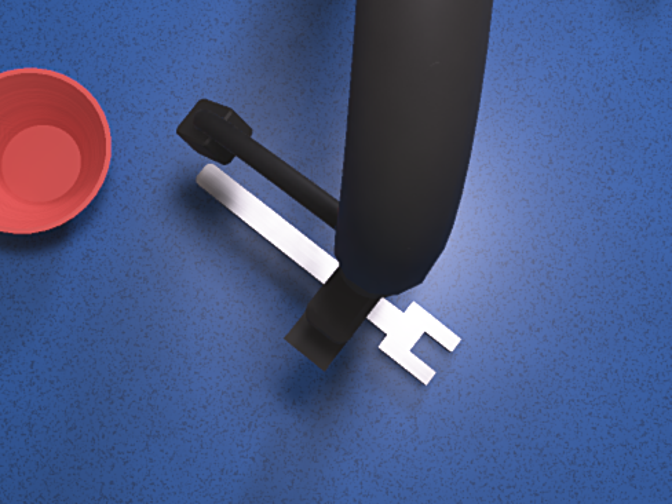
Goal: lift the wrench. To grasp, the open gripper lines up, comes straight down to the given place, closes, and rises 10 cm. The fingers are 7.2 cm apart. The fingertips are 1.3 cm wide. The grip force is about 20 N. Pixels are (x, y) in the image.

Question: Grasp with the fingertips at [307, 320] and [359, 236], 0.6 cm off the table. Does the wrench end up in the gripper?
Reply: Yes.
